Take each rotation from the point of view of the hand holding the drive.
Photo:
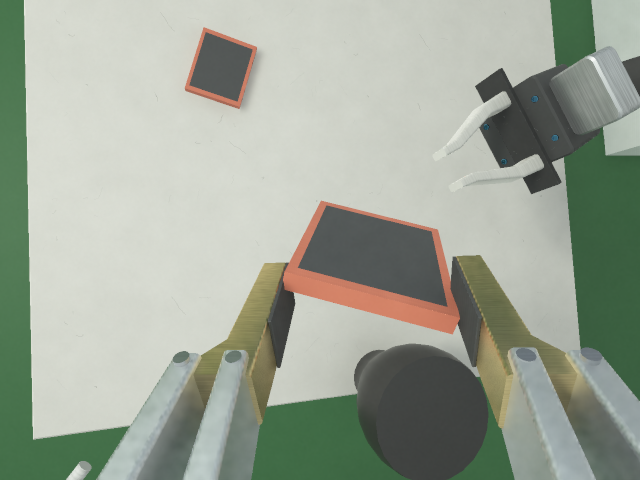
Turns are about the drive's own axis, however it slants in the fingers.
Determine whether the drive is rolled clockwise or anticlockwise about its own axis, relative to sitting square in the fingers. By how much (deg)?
Clockwise, 16°

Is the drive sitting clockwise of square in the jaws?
Yes
